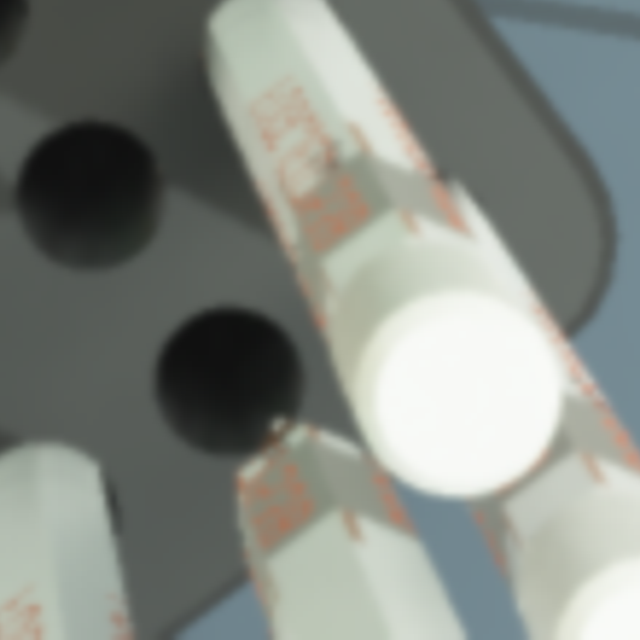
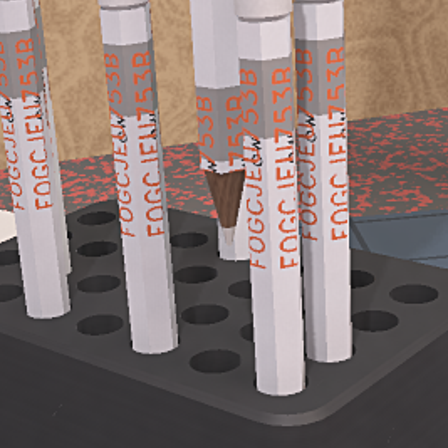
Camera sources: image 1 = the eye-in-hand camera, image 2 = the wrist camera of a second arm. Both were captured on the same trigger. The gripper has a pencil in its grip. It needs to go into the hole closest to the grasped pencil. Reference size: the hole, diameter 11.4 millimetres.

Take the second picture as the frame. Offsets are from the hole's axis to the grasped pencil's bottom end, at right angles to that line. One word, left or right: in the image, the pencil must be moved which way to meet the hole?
left
